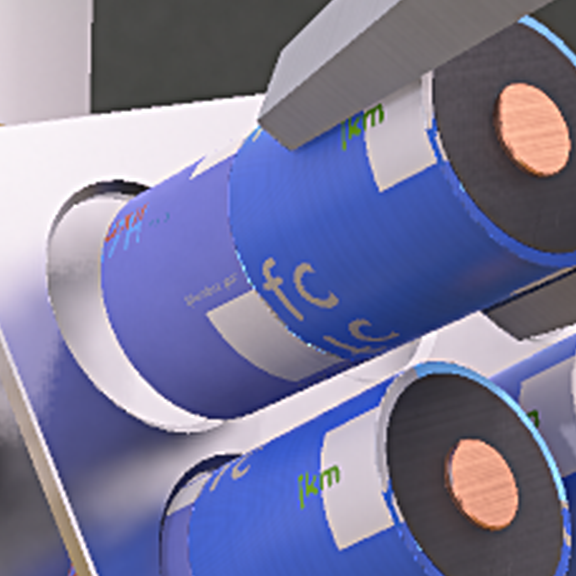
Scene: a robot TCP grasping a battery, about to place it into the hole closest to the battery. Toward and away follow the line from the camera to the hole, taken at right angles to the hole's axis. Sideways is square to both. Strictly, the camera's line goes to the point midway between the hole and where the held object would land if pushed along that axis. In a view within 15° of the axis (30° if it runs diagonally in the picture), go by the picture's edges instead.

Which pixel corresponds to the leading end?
(197, 303)
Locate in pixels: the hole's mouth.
(154, 304)
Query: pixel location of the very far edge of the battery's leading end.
(270, 258)
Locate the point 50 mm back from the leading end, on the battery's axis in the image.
(460, 167)
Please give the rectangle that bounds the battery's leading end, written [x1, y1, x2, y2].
[98, 187, 291, 420]
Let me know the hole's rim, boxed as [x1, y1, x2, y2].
[53, 189, 249, 422]
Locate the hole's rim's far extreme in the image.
(225, 261)
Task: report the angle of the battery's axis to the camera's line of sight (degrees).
45°
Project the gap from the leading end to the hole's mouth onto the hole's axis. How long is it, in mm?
3.5 mm
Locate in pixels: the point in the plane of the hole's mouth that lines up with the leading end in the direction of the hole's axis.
(180, 313)
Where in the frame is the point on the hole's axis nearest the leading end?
(171, 293)
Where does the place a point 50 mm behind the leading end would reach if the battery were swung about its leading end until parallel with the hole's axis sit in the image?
(465, 141)
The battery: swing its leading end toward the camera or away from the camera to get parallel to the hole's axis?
toward
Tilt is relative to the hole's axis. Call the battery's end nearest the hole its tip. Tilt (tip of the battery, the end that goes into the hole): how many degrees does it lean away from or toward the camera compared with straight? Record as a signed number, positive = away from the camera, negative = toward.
4°
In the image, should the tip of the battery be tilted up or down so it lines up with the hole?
down
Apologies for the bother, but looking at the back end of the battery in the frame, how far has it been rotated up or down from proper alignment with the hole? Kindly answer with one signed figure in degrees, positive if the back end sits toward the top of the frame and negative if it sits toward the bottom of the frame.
-3°
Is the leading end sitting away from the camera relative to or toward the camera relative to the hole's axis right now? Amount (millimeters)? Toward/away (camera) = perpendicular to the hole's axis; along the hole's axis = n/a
away, 3.5 mm
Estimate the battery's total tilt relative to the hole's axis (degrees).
5°
